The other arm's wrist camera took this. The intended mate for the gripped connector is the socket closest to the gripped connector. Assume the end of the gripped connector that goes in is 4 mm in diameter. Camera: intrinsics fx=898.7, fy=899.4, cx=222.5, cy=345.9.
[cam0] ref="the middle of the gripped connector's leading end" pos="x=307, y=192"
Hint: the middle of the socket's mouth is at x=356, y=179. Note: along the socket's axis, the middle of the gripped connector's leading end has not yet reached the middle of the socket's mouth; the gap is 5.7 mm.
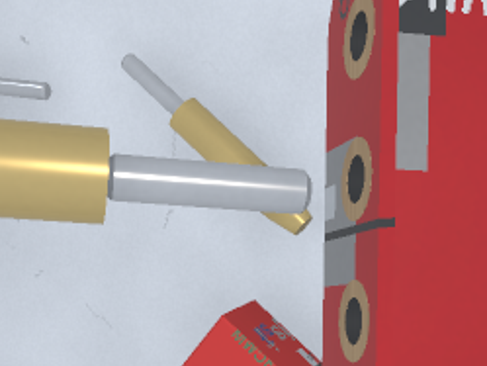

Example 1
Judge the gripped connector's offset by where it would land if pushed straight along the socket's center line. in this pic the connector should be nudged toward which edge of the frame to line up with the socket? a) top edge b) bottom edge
a
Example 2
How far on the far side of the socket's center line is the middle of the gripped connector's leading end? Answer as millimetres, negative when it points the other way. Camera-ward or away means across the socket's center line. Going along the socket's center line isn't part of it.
-2.9
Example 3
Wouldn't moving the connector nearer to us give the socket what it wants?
No
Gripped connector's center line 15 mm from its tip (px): x=140, y=179
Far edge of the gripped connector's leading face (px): x=303, y=192
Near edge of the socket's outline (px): x=365, y=179
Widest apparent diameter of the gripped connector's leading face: 32 px
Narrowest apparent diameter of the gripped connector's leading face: 9 px
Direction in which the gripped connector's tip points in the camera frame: [0.98, 0.04, 0.19]
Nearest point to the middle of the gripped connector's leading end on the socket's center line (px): x=298, y=176
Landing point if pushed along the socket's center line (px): x=366, y=195
